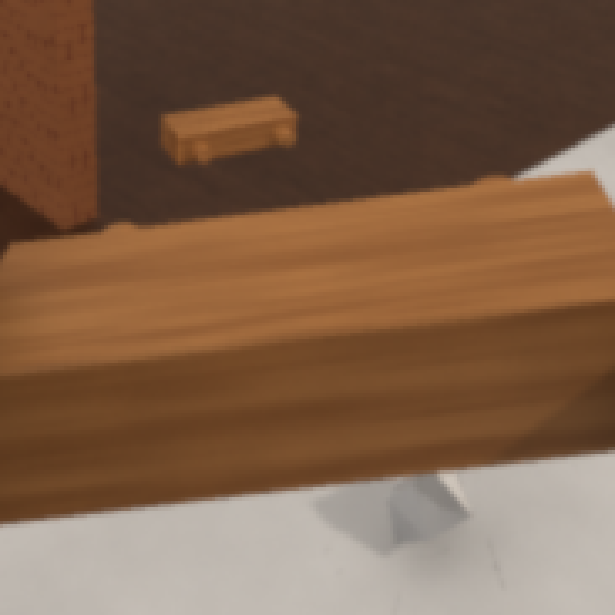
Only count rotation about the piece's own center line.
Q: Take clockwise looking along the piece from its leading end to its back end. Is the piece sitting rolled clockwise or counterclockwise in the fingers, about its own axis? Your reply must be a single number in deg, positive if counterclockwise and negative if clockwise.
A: -8
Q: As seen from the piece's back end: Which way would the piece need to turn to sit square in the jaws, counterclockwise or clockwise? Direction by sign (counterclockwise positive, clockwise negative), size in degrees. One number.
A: -8
